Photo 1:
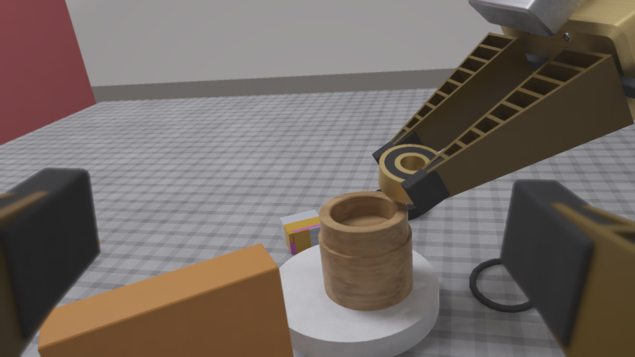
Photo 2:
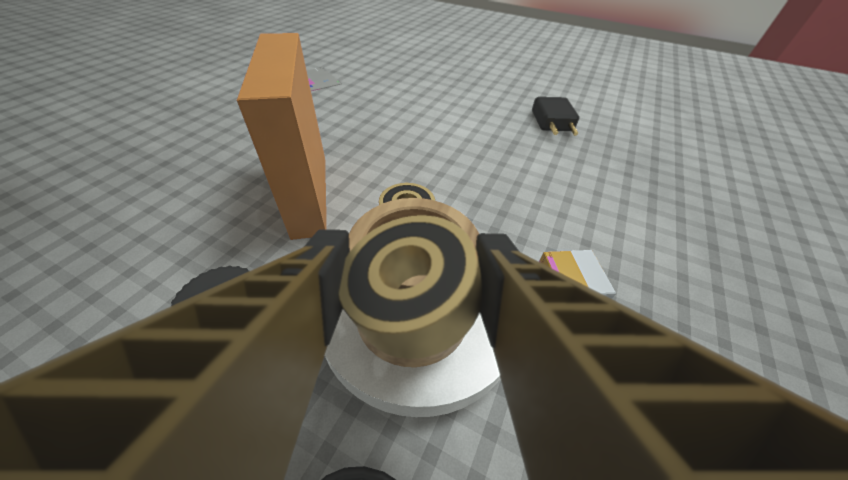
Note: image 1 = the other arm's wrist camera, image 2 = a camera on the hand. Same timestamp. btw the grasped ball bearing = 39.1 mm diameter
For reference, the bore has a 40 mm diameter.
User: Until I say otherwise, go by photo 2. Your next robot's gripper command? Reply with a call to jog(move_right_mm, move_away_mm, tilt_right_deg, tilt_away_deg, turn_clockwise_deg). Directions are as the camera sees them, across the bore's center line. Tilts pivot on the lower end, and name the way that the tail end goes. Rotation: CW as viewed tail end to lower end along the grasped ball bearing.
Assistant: jog(-1.8, 31.4, 16, 0, 0)
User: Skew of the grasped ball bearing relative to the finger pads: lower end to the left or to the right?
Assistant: right
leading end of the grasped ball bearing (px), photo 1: (410, 182)
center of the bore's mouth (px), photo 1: (362, 209)
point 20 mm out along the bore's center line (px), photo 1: (360, 179)
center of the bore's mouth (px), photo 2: (415, 242)
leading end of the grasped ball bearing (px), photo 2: (418, 295)
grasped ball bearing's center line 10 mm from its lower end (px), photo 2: (409, 276)
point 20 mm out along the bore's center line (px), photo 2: (416, 203)
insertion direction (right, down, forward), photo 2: [-0.04, 0.67, 0.74]
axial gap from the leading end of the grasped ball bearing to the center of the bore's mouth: 11.0 mm
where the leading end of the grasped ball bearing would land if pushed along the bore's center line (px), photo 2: (417, 313)
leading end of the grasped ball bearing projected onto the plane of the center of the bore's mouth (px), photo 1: (411, 199)
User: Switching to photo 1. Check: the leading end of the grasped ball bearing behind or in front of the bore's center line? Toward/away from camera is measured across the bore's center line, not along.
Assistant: behind
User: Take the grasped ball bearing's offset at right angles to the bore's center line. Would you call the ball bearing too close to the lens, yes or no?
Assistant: No
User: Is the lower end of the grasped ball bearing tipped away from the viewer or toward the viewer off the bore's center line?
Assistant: away
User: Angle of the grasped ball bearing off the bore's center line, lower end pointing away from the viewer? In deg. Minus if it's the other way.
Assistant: 14.7
